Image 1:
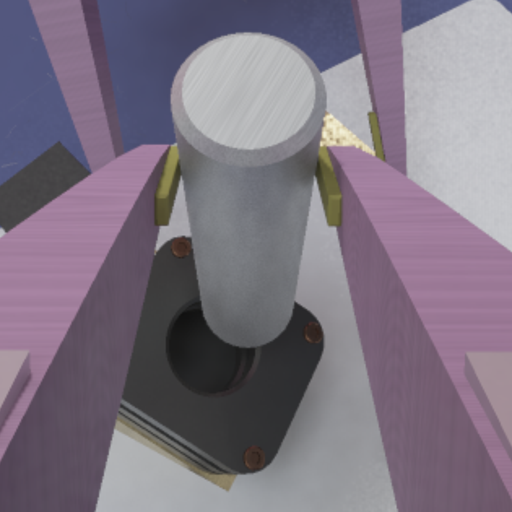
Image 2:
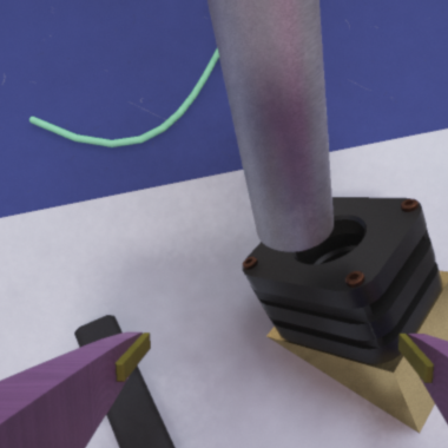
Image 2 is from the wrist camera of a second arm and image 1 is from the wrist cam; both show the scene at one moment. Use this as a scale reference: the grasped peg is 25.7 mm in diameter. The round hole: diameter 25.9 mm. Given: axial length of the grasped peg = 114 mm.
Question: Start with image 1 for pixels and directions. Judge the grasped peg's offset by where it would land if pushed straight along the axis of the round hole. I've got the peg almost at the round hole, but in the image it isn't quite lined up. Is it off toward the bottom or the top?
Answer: top

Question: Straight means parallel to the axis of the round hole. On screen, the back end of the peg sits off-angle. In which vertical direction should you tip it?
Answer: Down

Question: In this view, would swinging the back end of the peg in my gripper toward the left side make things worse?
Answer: Yes

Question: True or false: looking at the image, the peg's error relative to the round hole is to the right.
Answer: True
